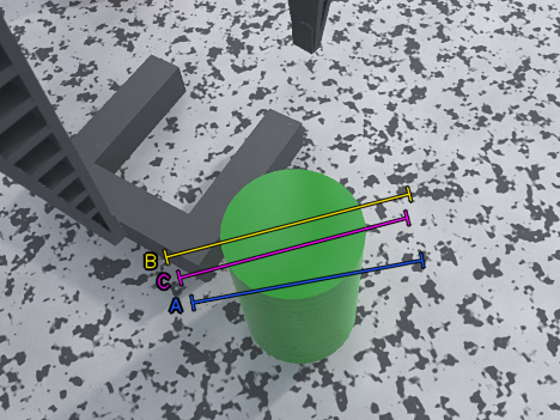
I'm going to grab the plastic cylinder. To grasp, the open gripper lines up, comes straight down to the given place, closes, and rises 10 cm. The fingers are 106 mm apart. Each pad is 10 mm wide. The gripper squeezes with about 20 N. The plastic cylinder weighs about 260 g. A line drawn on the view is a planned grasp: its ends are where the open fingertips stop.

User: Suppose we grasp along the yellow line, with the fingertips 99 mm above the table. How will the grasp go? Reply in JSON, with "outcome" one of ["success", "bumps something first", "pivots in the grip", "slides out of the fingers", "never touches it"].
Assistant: {"outcome": "never touches it"}
